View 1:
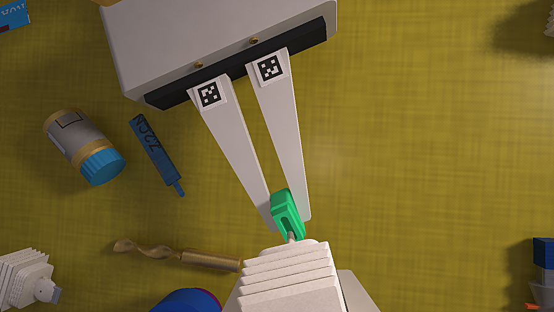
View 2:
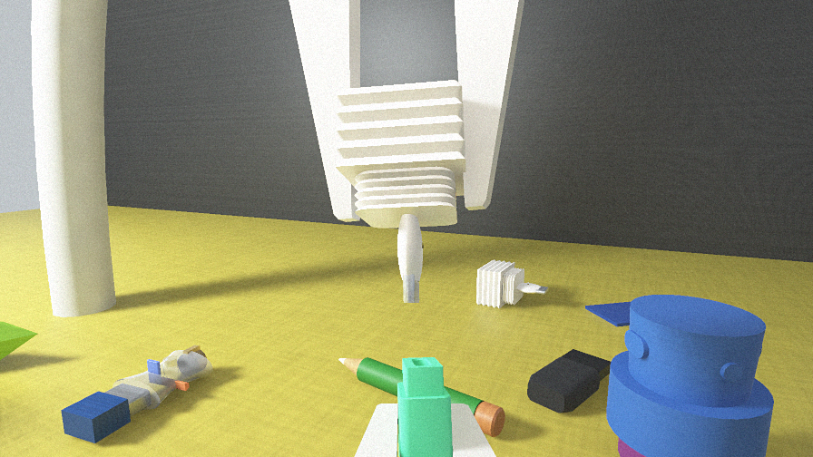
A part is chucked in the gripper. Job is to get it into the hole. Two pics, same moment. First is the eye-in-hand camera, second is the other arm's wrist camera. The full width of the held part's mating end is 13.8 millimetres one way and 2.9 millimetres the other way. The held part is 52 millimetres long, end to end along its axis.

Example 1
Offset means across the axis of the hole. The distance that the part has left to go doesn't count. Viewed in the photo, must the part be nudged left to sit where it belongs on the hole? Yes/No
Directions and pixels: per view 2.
No

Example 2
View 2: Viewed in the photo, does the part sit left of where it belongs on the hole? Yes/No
Yes
